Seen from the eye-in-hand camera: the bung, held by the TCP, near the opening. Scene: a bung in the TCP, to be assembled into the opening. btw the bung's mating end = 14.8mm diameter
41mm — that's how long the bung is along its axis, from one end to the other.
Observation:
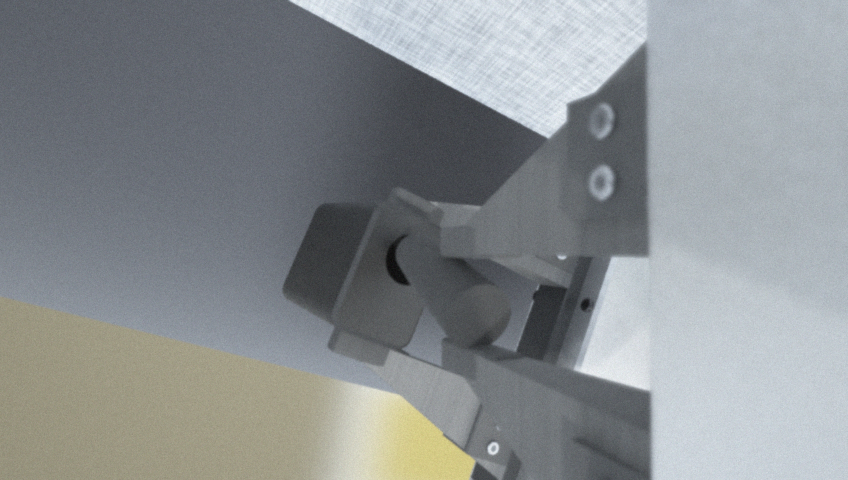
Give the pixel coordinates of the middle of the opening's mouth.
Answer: (408, 260)
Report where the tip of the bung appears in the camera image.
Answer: (415, 252)
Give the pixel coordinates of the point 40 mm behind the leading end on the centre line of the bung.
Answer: (477, 316)
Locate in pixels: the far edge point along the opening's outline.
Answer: (430, 263)
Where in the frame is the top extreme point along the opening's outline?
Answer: (413, 234)
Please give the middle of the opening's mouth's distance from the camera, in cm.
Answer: 15.4 cm
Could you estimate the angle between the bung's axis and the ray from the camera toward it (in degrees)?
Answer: 29°
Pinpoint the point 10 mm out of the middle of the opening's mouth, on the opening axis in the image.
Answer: (425, 263)
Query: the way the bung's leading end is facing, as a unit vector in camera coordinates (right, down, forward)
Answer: [-0.35, -0.32, 0.88]
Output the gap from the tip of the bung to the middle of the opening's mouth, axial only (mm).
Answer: 5.8 mm
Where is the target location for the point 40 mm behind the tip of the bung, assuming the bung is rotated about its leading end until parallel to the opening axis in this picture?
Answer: (503, 266)
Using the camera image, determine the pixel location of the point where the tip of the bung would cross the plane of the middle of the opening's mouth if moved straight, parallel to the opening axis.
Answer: (406, 251)
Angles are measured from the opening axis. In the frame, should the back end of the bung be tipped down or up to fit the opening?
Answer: up
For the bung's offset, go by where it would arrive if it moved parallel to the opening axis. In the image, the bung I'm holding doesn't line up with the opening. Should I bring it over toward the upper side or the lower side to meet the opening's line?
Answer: lower
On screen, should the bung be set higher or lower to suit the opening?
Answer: lower
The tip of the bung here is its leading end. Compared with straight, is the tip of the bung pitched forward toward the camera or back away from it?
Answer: The tip is pitched back away from the camera.
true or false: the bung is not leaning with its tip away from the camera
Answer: false
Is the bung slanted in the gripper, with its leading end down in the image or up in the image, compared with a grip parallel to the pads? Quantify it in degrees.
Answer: Up, 20°
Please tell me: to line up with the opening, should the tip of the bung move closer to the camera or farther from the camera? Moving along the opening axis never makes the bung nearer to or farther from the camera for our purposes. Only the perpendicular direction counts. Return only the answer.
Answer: Farther
